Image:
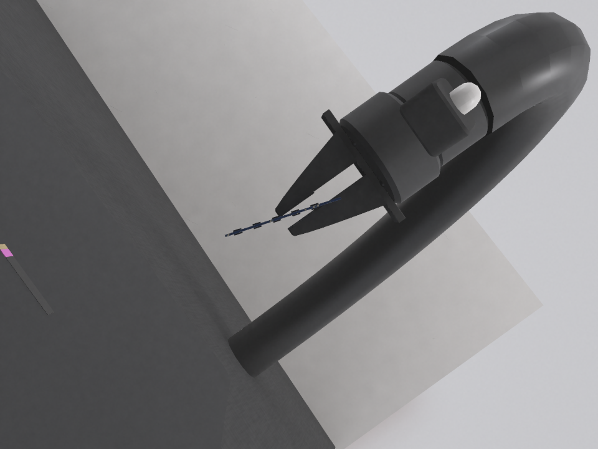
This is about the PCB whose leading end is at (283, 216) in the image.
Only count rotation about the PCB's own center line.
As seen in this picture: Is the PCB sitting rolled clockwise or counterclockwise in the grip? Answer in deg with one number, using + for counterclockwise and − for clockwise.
-17.2

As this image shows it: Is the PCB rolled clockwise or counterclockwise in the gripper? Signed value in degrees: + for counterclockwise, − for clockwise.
-17.2
